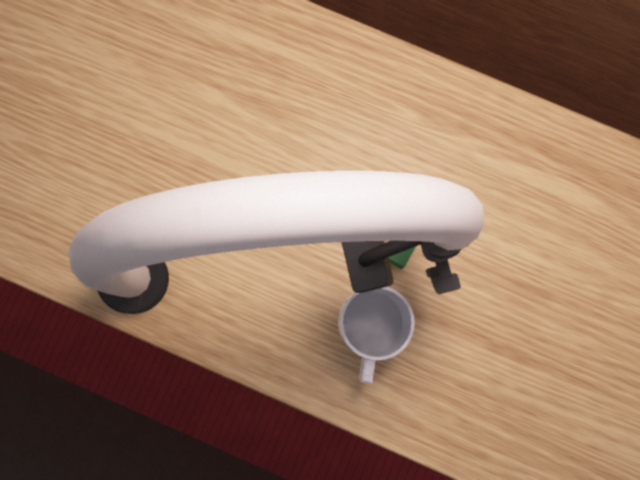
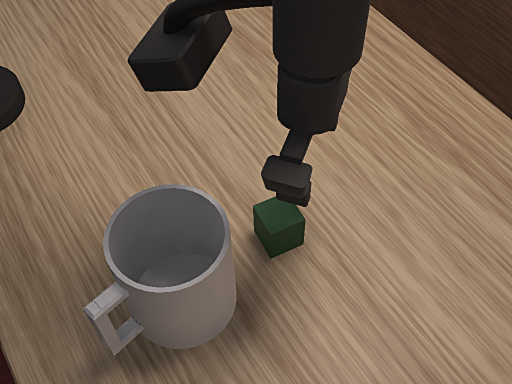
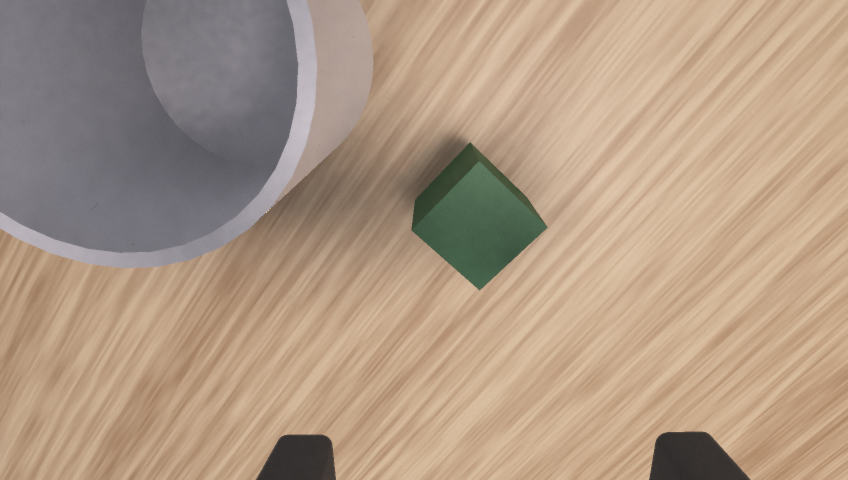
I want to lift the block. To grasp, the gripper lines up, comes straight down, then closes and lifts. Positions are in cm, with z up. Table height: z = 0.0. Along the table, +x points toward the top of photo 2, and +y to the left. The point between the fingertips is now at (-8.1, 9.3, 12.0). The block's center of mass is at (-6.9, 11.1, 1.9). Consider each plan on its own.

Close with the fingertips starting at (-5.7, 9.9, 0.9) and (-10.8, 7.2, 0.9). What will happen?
A finger hits the block on the way in.

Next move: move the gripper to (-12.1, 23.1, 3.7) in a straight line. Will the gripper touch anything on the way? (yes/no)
yes

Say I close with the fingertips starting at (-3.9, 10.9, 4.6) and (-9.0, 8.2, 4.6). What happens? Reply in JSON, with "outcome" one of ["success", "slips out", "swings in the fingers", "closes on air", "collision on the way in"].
{"outcome": "closes on air"}

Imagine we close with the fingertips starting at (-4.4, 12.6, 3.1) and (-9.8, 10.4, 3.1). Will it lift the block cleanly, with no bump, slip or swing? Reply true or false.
true

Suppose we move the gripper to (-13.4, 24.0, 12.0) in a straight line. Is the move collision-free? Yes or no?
Yes
